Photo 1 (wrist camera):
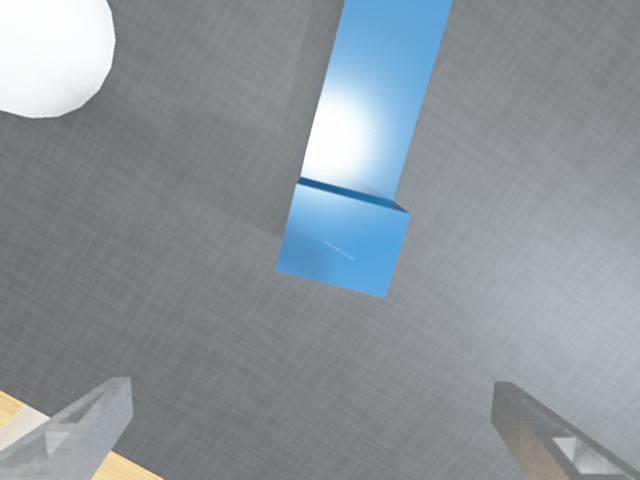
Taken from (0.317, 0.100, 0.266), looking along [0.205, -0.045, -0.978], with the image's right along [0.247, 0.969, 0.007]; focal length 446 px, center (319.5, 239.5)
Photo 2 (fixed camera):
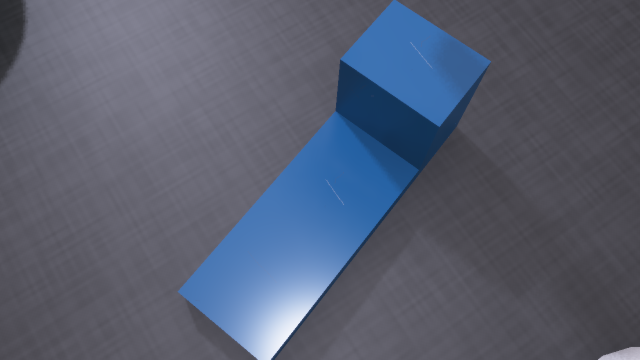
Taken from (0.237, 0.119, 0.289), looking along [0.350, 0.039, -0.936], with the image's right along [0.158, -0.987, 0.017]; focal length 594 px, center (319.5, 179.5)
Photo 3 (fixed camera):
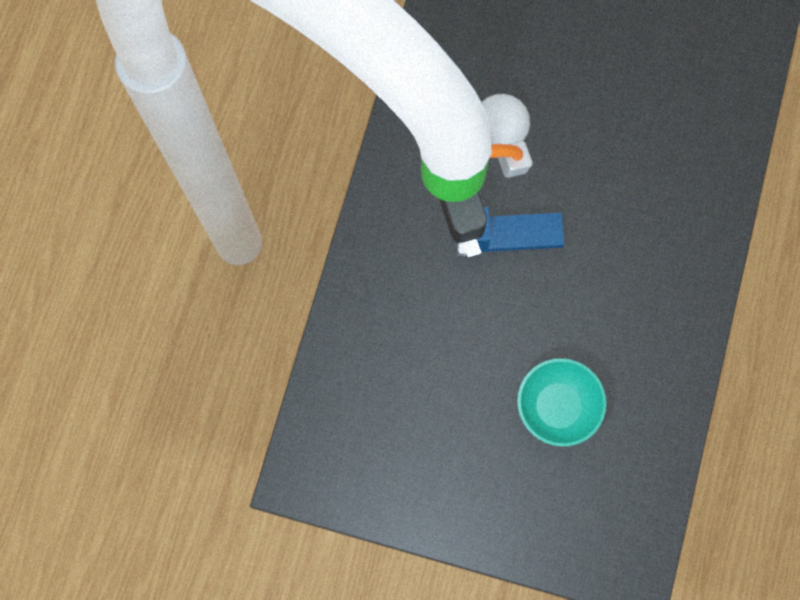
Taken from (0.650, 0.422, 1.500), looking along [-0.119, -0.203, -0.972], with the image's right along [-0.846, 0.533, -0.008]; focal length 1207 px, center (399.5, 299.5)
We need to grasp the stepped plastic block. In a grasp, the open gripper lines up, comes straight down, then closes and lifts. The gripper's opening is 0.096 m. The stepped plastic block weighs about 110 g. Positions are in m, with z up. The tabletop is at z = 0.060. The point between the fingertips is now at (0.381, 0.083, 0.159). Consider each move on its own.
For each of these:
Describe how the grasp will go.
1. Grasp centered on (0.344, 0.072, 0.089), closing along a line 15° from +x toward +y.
A finger catches its edge, and pushes it aside.
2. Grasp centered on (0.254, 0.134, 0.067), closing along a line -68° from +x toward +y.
It slips out as the fingers close.
